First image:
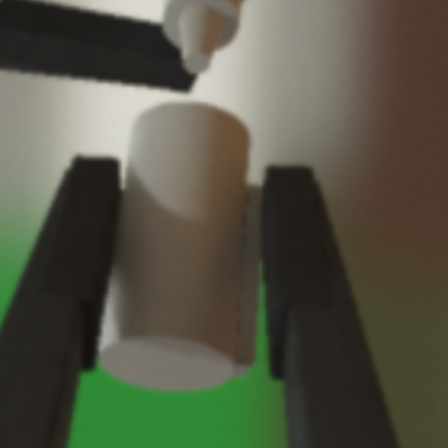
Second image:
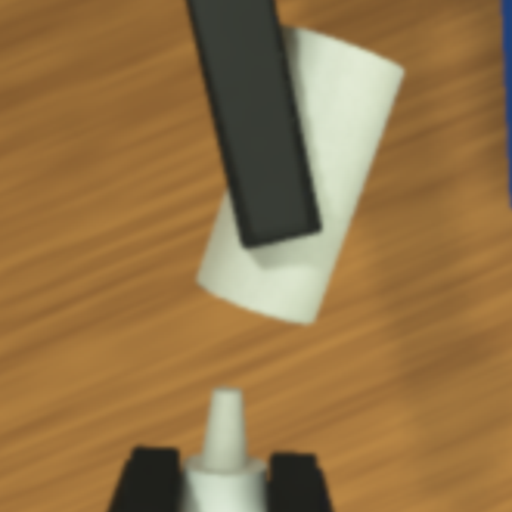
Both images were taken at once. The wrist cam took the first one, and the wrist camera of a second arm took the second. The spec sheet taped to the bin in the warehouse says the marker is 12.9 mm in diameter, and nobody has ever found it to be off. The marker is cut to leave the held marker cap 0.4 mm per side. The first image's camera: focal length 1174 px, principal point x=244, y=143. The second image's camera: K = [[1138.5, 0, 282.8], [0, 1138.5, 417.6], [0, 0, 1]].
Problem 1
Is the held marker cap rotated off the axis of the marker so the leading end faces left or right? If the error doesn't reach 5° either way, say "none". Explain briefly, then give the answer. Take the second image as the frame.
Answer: Leading end at x=254, y=301
30 mm back along its center line: x=332, y=78
If it were straight, that would be at x=266, y=64
The difference has a component of 66.6 px right
At about 7.93 px/mm, that's 66.6 / 7.93 = 8.4 mm
Its tail end leans asin(8.4 / 30) = 16° that way, so its leading end points left
So: Left
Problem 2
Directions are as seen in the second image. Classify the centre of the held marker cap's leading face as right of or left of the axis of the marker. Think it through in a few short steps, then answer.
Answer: Leading end at x=254, y=301, marker at x=227, y=389
Gap along the axis ≈ 12.0 mm
Pushed straight on, it lands at x=250, y=391
Its miss has a component of 23.2 px right
Scale that way ≈ 7.46 px/mm
Offset = 23.2 / 7.46 = 3.1 mm
So: Right
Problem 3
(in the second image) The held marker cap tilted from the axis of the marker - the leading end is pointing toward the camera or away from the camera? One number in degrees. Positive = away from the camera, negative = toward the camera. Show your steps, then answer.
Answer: If it were straight, the held marker cap would be seen about 83° from end-on
It's seen about 82° from end-on
Its tail end leans 83 - 82 = 1° toward the camera, so its leading end points away from the camera
So: 1
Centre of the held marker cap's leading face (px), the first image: x=191, y=134
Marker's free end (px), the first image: x=197, y=63
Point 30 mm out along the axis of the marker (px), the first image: x=184, y=208
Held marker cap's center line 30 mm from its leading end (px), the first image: x=169, y=336
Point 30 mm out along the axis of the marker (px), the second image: x=237, y=160
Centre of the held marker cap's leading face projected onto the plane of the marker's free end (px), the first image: x=196, y=80
